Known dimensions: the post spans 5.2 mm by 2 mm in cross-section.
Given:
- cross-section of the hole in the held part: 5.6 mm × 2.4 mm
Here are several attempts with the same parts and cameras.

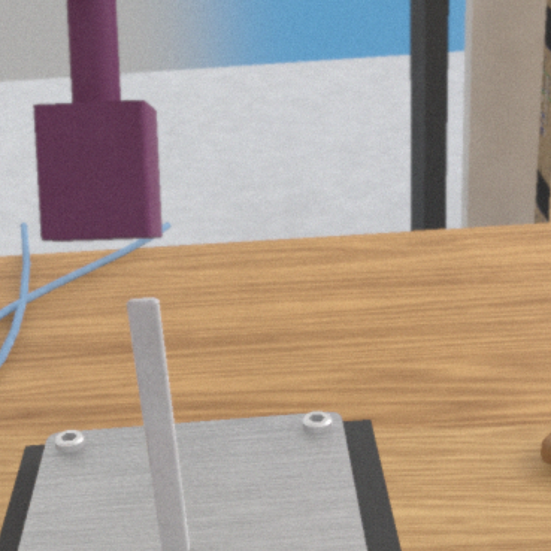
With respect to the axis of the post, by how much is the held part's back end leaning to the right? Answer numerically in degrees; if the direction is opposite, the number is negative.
+5

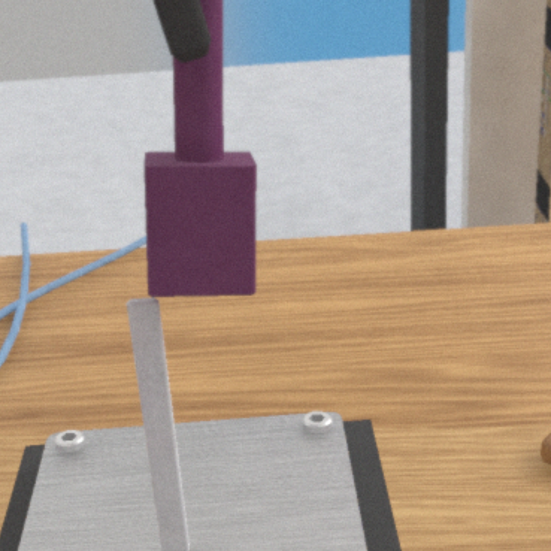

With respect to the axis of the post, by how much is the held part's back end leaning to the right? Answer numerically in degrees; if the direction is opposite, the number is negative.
+5

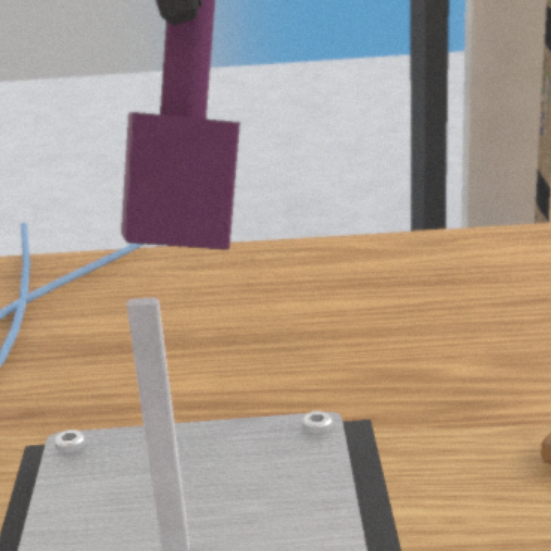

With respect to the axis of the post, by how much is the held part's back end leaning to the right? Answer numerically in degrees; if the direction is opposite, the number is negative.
+11

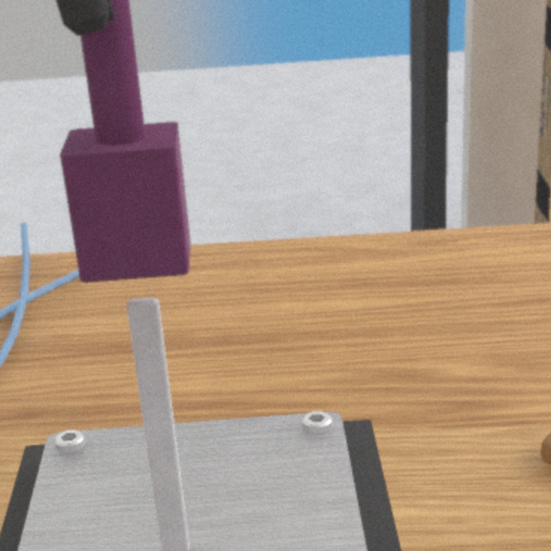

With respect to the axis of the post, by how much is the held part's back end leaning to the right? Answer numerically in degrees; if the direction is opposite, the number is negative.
0

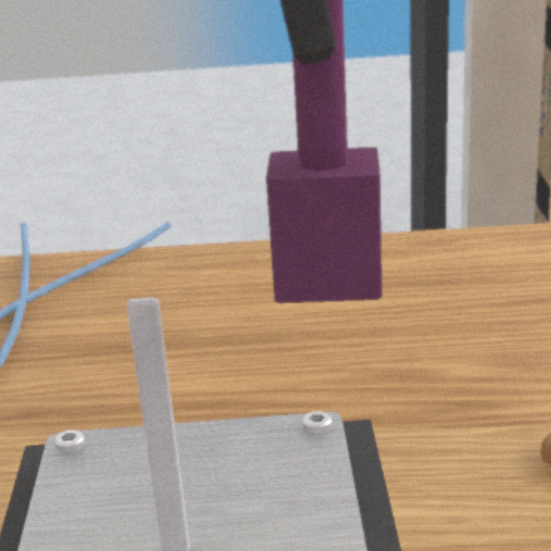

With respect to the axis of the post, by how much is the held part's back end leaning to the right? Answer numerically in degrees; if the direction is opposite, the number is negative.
0

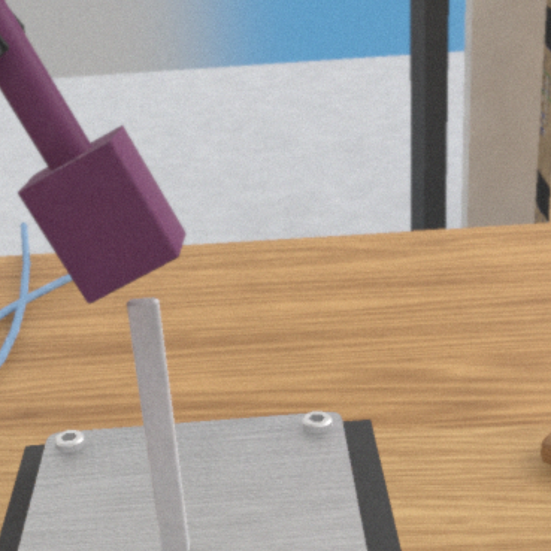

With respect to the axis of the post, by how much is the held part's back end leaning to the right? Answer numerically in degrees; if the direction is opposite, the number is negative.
-23

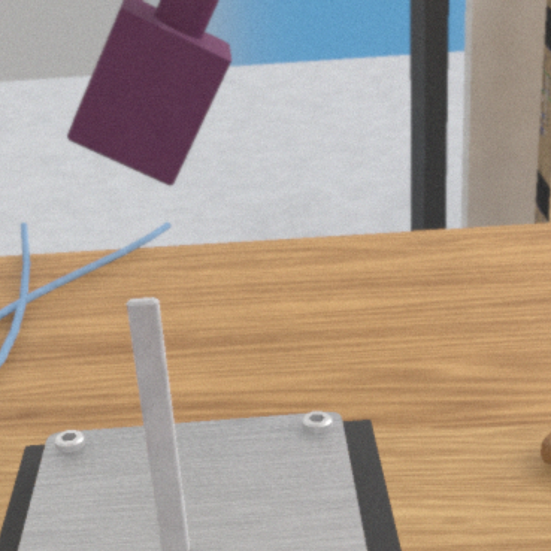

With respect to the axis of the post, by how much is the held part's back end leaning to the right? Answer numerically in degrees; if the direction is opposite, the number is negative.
+30
